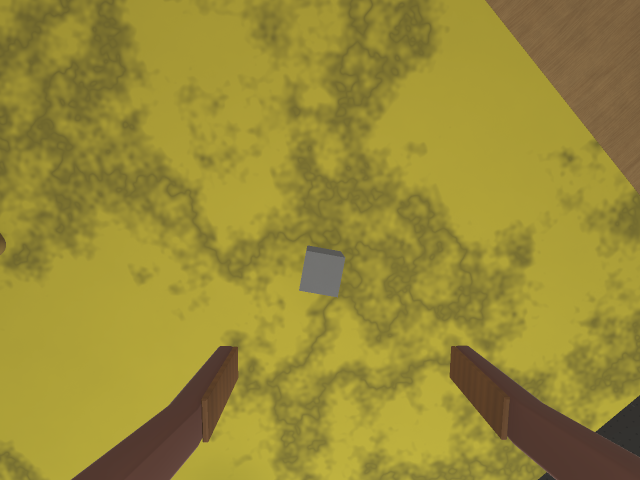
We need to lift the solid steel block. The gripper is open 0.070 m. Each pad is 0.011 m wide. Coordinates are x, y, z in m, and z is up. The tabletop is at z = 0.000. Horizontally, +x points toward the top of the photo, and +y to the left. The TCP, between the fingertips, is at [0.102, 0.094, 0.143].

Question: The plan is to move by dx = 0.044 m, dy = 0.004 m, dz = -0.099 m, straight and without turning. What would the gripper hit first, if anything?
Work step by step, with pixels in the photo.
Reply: Path of the gripper's tip: [344, 361] to [323, 222]
Height above the table: 0.143 m to 0.044 m
Nothing is in the way.
Answer: Nothing
